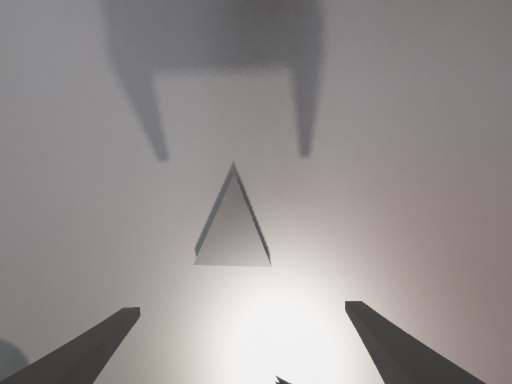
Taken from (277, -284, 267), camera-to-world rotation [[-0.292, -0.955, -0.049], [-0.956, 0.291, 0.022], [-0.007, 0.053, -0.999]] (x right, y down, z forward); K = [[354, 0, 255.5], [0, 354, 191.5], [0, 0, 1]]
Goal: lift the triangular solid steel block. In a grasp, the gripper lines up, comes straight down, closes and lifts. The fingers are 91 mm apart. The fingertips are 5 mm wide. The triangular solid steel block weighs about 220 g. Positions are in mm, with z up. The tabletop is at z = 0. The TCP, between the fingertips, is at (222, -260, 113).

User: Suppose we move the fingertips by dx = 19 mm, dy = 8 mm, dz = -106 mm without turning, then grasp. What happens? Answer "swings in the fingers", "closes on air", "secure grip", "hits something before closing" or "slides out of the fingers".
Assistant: secure grip
